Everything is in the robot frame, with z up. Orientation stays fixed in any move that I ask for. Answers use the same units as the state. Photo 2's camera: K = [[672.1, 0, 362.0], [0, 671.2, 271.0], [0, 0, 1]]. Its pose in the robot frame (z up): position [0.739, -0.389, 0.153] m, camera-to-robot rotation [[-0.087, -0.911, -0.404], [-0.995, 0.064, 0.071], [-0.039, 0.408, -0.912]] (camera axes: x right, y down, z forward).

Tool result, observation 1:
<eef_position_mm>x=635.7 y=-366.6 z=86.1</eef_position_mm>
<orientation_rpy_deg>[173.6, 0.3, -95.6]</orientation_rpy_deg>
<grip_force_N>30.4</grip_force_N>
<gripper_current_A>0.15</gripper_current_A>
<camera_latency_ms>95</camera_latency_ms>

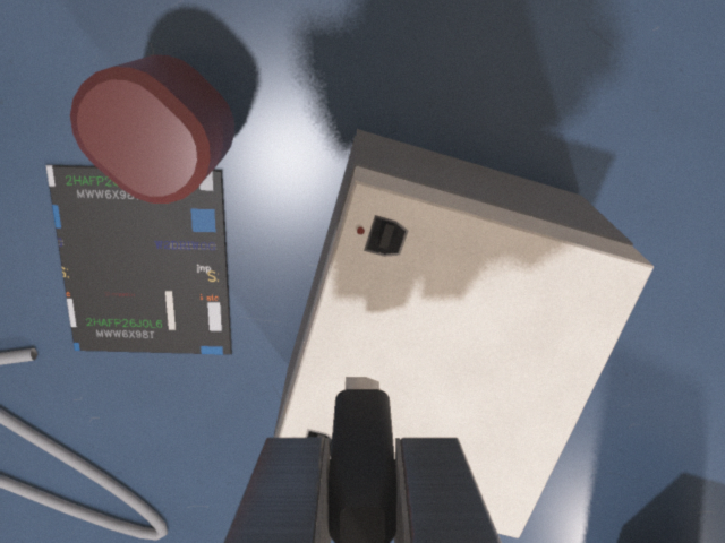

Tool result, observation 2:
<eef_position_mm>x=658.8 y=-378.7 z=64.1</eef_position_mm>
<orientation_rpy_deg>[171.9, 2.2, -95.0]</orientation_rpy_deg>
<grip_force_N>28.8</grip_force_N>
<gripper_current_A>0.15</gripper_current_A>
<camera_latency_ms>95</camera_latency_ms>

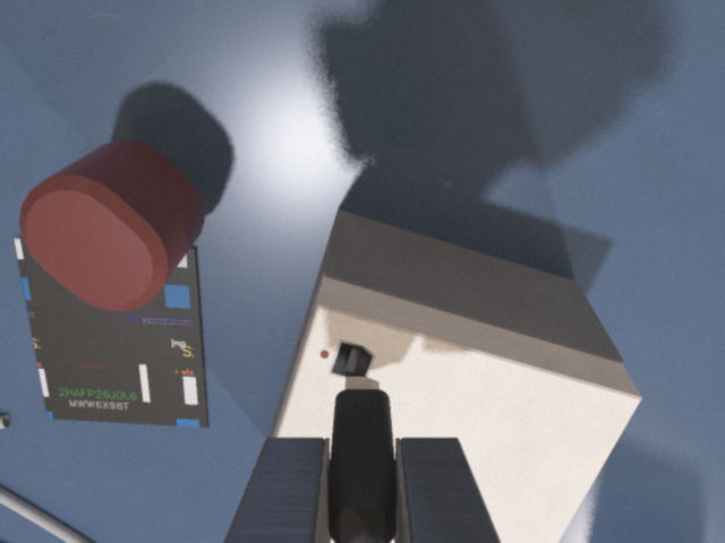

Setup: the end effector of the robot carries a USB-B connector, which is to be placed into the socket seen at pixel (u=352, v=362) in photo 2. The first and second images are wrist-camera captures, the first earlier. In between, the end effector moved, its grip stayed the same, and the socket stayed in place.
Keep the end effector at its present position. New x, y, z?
x=658.8 y=-378.7 z=64.1
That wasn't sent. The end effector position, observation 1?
x=635.7 y=-366.6 z=86.1
